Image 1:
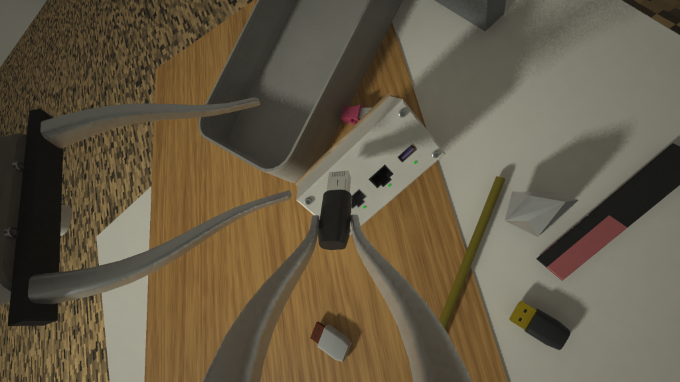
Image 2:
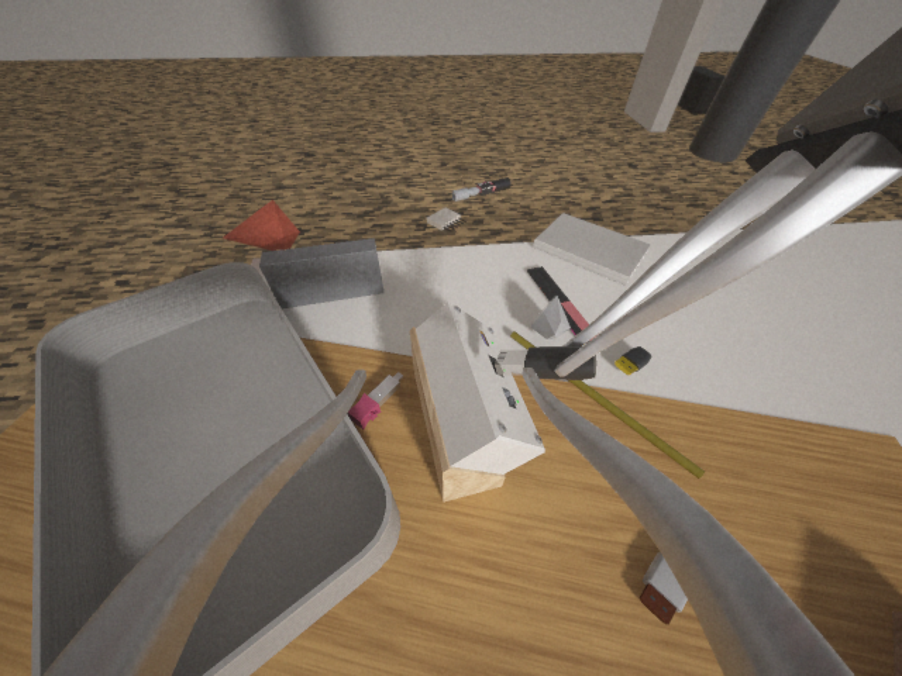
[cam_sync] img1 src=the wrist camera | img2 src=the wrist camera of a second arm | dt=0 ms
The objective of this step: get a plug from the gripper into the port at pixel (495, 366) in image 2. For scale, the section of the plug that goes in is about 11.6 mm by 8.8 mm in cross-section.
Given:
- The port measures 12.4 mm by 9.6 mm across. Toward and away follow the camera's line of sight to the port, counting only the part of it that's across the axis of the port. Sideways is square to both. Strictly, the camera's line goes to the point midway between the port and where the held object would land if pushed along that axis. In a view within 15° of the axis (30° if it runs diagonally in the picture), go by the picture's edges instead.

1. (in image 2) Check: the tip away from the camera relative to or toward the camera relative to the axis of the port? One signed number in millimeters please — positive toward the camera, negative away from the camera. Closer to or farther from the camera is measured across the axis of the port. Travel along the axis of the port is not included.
29.0

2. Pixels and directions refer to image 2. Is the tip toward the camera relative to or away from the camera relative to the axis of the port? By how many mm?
29.0 mm toward

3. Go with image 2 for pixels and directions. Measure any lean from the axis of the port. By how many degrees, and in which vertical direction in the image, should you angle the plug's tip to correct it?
34° down

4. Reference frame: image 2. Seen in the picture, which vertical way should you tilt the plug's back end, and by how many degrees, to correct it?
Up, 34°

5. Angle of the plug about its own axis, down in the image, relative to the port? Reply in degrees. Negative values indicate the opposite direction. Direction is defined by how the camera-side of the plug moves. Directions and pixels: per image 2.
-29
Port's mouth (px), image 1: [381, 176]
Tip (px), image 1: [340, 174]
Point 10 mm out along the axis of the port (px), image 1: [385, 182]
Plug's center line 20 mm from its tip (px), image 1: [336, 203]
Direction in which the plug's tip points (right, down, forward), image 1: [0.09, -0.81, 0.57]
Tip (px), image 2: [498, 362]
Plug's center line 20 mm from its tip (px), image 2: [539, 362]
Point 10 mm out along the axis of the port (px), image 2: [509, 356]
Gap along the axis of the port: 13.1 mm
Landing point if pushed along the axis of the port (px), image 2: [479, 376]
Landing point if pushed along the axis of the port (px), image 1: [337, 167]

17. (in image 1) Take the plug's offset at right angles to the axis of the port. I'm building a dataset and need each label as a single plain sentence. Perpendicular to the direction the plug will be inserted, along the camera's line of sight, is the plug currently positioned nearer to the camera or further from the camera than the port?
It is positioned nearer to the camera.

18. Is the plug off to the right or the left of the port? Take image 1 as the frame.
It's off to the left.

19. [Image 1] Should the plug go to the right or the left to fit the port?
It should go to the right.
